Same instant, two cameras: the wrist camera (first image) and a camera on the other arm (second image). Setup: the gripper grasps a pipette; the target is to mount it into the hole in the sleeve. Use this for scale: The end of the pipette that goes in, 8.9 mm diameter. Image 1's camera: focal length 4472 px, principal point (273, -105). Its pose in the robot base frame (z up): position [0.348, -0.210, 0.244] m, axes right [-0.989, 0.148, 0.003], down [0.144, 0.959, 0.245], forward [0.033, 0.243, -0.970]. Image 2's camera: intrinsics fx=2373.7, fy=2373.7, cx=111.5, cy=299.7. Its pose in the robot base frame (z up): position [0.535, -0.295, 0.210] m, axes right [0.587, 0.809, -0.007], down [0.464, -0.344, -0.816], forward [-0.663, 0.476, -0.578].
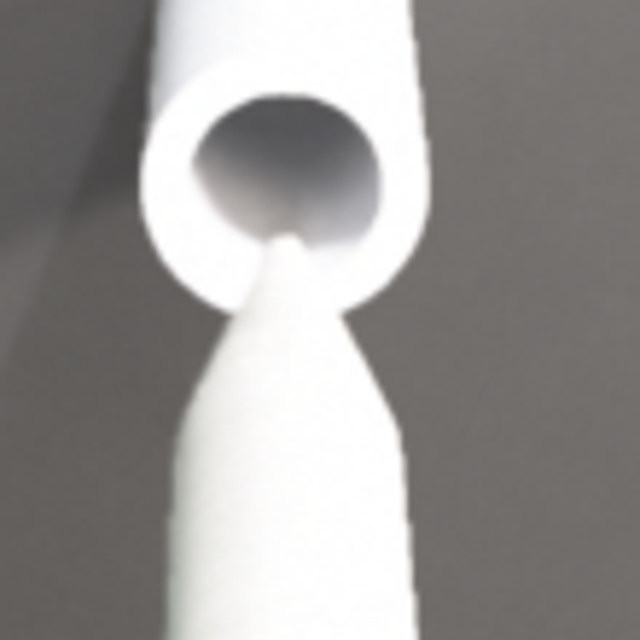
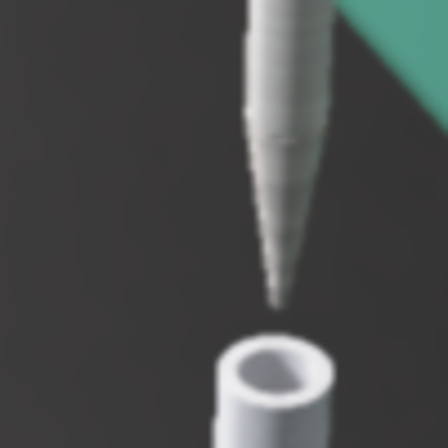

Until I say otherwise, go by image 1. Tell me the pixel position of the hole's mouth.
(285, 186)
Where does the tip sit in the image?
(283, 255)
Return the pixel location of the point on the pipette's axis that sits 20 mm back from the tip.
(285, 405)
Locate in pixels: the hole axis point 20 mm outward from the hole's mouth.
(287, 323)
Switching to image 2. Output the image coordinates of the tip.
(279, 303)
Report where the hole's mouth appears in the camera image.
(275, 371)
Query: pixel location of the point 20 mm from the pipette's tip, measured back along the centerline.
(285, 162)
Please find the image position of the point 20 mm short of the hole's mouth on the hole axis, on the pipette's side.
(281, 236)
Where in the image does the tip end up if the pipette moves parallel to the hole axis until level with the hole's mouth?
(276, 371)
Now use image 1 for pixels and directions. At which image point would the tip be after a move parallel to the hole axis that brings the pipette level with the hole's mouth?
(281, 187)
